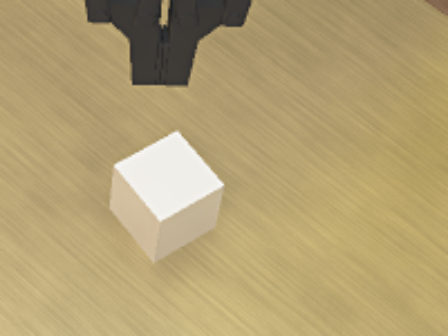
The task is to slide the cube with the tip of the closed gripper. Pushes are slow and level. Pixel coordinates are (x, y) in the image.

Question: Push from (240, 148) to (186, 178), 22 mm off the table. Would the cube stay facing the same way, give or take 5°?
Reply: Yes
